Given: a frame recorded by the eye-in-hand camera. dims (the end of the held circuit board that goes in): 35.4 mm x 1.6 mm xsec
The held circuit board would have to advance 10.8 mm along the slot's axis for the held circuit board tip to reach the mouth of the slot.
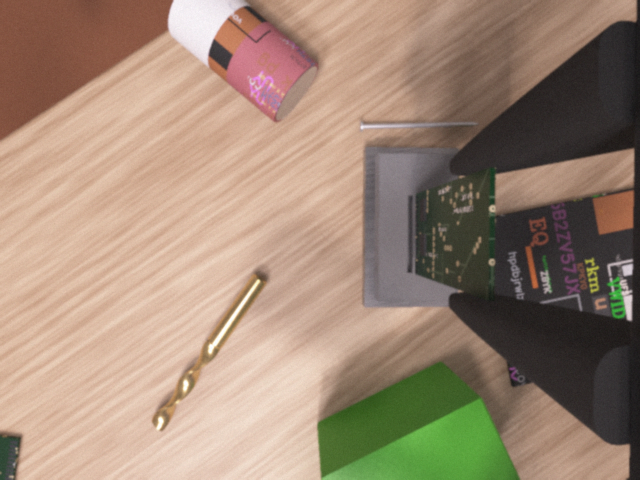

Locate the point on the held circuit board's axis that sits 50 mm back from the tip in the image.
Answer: [462, 234]
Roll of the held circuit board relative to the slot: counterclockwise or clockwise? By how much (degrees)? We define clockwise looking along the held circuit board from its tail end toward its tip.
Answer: 0 degrees
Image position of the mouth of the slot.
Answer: [410, 234]
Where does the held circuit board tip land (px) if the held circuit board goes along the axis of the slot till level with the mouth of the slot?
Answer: [410, 234]
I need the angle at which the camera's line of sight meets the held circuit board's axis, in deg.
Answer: 16 degrees
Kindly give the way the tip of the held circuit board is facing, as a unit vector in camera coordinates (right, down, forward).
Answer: [-0.04, -0.02, 1.00]
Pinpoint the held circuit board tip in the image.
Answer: [417, 234]
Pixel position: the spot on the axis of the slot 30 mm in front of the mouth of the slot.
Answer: [431, 234]
